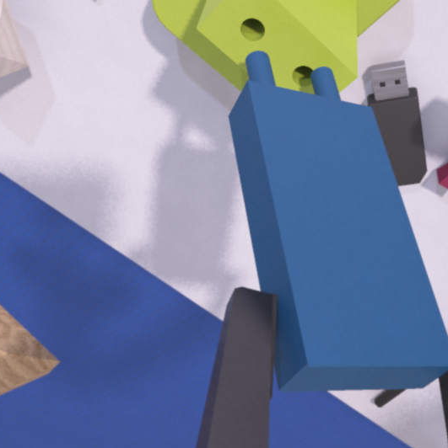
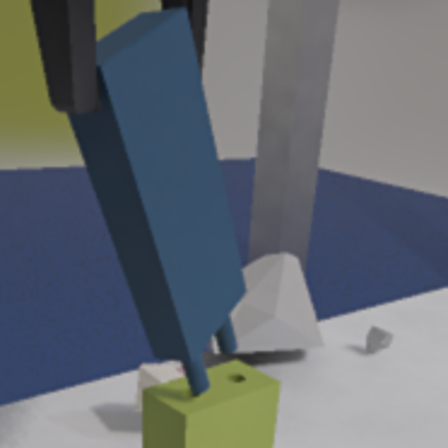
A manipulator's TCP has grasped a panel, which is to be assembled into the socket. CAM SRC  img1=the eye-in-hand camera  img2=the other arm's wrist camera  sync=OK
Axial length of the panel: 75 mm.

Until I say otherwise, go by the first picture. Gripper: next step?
Tilt the panel's rear end 16° to the left and 13° toward the viewer, pivoting on its tip. Roll it 19° clockwise, as seen from its rear end. Move the panel 2.9 mm to the left and 0.6 mm away from the viewer. Then slide it straight in.
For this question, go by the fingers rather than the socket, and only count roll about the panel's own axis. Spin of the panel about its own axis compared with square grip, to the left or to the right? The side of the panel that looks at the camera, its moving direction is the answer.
Right
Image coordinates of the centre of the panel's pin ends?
x=289, y=65
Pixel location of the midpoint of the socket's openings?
x=278, y=53
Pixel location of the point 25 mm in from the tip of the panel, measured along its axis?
x=311, y=150
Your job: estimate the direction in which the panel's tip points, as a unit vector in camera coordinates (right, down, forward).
[-0.20, -0.83, 0.52]
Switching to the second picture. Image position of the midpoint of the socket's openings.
x=213, y=385
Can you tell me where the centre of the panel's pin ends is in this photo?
x=215, y=368
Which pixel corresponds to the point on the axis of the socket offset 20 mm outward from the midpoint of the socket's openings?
x=217, y=313
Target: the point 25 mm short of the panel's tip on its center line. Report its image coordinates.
x=191, y=284
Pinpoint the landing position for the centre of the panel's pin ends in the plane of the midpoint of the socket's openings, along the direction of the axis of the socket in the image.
x=213, y=390
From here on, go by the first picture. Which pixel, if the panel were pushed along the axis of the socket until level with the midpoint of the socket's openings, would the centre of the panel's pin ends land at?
x=291, y=53
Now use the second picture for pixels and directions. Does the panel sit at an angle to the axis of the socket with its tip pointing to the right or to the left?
Right
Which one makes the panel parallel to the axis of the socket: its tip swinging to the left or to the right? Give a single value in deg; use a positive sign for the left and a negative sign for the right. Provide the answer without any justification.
16
